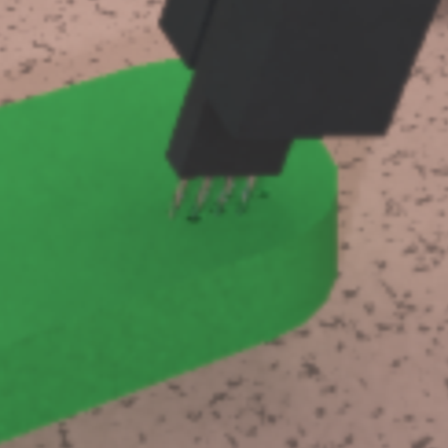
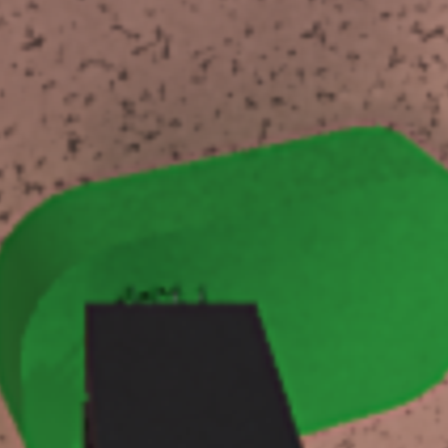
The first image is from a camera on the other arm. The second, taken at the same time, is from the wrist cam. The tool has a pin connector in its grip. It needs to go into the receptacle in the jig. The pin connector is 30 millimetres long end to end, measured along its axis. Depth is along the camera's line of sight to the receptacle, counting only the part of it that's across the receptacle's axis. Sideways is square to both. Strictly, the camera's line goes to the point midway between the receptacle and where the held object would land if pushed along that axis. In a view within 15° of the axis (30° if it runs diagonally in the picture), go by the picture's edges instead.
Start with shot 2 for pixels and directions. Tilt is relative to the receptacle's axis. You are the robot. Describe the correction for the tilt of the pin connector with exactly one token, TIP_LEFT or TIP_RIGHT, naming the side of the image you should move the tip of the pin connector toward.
TIP_LEFT
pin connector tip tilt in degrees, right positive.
14
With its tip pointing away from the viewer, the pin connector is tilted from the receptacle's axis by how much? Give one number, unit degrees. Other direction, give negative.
12
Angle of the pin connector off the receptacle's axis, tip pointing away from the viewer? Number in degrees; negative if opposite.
12
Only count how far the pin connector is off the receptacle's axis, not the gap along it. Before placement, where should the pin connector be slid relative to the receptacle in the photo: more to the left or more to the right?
It should be slid more to the left.
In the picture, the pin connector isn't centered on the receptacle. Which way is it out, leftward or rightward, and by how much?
Rightward, 4 mm
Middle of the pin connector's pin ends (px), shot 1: (205, 214)
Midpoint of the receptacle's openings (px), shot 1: (229, 205)
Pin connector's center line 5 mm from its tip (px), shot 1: (220, 173)
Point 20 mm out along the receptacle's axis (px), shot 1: (224, 40)
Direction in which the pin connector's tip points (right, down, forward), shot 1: [-0.32, 0.83, 0.46]
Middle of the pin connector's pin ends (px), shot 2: (166, 289)
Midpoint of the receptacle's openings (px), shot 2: (132, 301)
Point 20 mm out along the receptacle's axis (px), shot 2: (216, 429)
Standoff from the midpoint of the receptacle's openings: 1 mm
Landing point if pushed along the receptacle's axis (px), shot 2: (160, 281)
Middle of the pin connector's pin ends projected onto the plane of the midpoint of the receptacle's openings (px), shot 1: (206, 225)
